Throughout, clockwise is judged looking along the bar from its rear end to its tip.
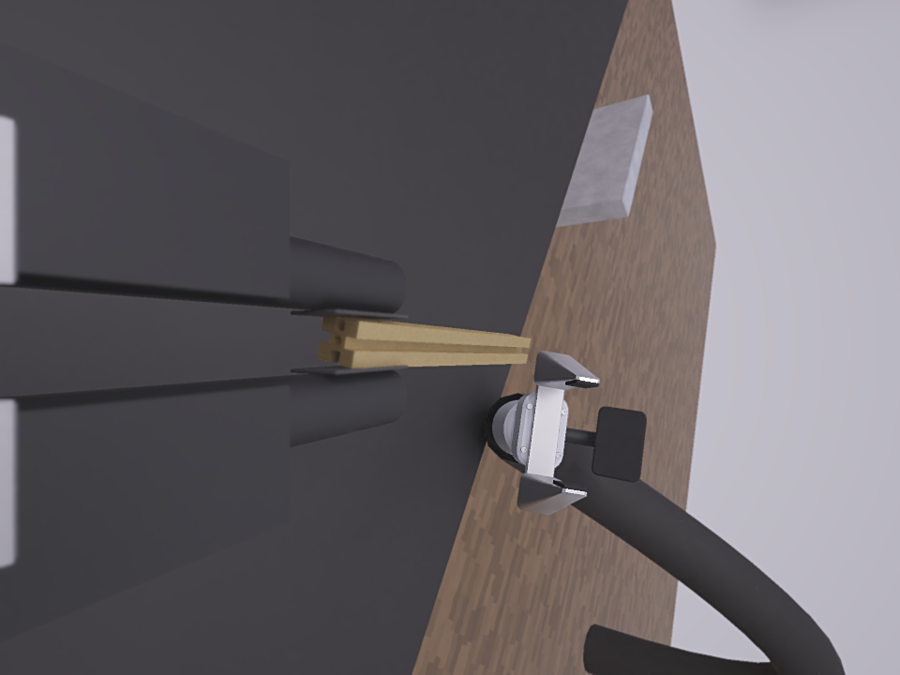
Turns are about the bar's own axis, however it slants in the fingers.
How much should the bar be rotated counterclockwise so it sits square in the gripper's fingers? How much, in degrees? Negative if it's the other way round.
11
